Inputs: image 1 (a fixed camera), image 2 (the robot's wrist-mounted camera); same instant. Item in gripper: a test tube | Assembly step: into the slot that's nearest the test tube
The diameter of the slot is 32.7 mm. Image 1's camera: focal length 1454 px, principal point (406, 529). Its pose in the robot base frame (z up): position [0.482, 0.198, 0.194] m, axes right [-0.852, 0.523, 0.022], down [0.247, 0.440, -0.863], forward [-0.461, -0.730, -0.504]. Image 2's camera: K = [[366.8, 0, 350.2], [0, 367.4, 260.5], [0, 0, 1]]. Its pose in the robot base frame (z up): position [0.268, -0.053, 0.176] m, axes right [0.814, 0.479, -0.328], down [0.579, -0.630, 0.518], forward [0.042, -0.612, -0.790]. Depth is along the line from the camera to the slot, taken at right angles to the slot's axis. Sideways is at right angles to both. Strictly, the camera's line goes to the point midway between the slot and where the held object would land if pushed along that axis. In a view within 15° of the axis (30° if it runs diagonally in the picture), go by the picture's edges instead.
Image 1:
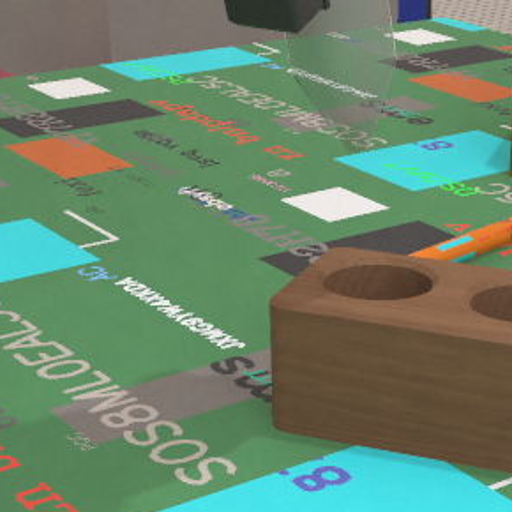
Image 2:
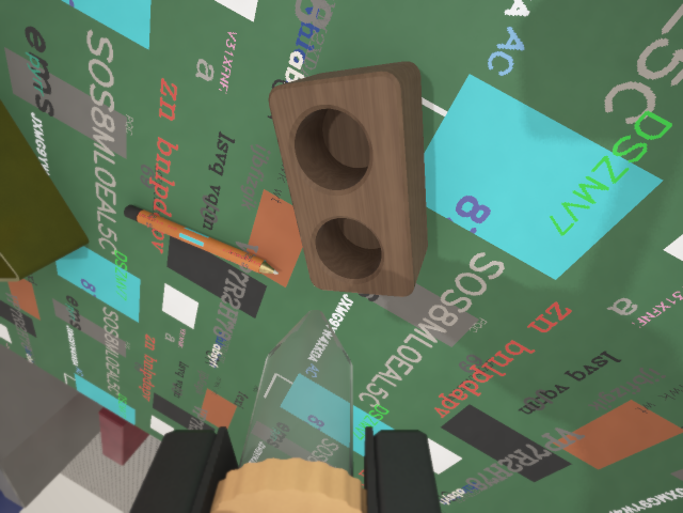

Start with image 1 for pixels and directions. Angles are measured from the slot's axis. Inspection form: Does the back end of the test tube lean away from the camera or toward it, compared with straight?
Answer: The back end leans 17° toward the camera.
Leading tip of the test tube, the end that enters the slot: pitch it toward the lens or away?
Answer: Toward the lens
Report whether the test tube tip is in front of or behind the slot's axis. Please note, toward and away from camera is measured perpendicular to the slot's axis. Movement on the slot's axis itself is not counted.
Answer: behind
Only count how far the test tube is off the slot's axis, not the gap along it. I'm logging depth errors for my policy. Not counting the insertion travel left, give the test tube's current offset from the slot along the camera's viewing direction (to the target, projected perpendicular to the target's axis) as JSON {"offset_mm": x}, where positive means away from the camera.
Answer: {"offset_mm": 2.2}
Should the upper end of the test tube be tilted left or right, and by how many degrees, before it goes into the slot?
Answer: Right, 9 degrees
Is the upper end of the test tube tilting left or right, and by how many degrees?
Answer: Left, 9 degrees
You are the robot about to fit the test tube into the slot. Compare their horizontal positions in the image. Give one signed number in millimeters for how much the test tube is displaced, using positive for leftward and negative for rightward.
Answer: +6.3 mm
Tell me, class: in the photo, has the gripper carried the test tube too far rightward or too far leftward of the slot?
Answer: It has carried it too far leftward.
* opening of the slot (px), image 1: (378, 277)
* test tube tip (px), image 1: (358, 145)
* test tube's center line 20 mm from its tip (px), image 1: (347, 82)
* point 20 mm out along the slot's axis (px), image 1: (379, 212)
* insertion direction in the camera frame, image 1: [-0.02, 0.86, 0.50]
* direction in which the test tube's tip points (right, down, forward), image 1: [0.12, 0.67, 0.73]
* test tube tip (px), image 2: (315, 316)
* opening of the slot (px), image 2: (346, 251)
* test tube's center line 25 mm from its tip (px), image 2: (309, 367)
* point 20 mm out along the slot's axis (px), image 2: (330, 275)
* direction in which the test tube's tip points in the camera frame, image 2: [0.00, -0.54, 0.84]
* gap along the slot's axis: 38.8 mm
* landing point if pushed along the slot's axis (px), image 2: (348, 264)
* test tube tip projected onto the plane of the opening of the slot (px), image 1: (357, 275)
